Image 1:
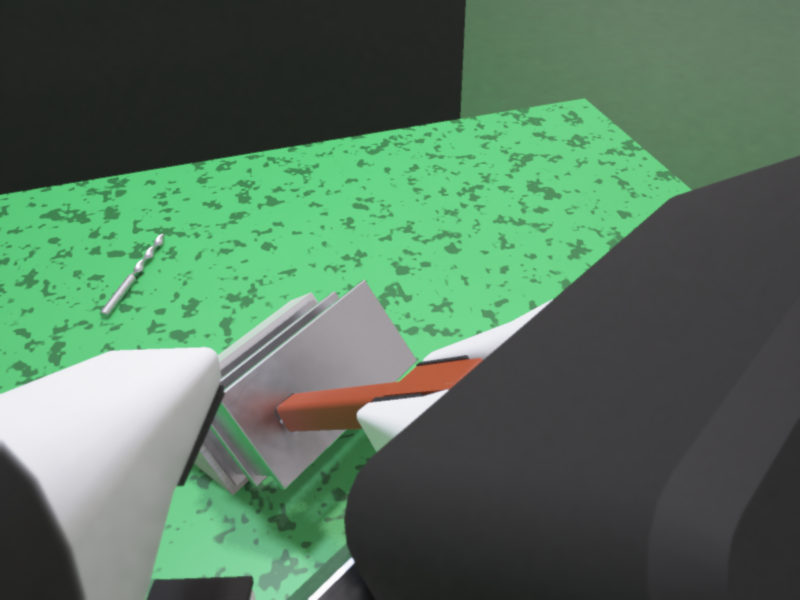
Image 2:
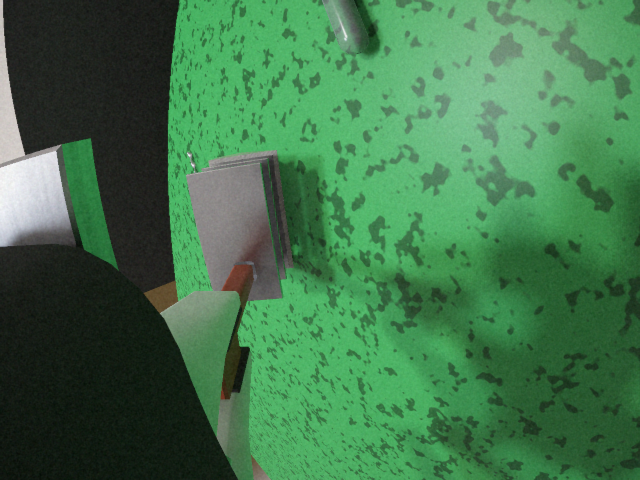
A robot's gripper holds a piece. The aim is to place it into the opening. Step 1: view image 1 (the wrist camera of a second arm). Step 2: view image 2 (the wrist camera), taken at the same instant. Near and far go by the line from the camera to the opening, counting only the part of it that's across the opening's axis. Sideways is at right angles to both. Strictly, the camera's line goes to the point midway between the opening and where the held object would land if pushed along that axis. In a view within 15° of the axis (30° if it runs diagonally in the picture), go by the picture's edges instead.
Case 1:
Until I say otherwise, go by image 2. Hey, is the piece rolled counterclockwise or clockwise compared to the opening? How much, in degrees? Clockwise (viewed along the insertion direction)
clockwise, 4°
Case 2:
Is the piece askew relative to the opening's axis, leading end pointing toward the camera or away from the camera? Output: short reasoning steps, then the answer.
If it were straight, the piece would be seen about 29° from end-on
It's seen about 24° from end-on
Its rear end leans 29 - 24 = 5° toward the camera, so its leading end points away from the camera
Final answer: away
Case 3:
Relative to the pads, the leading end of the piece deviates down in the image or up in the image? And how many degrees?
down, 6°
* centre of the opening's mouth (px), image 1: [294, 413]
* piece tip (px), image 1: [293, 412]
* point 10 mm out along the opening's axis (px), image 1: [308, 411]
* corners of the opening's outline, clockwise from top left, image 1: [272, 410], [297, 388], [316, 416], [291, 438]
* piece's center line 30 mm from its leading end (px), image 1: [347, 408]
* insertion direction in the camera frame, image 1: [-0.58, 0.19, 0.79]
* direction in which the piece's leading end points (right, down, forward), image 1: [-0.66, 0.17, 0.73]
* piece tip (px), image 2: [243, 273]
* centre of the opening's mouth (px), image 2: [245, 271]
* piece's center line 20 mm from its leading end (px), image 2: [236, 290]
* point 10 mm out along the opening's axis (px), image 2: [240, 281]
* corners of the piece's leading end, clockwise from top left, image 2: [232, 264], [252, 263], [254, 282], [235, 283]
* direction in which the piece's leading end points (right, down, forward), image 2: [-0.07, -0.27, 0.96]
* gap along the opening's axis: 0.7 mm
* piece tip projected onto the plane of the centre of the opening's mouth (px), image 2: [243, 273]
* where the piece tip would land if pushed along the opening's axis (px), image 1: [292, 412]
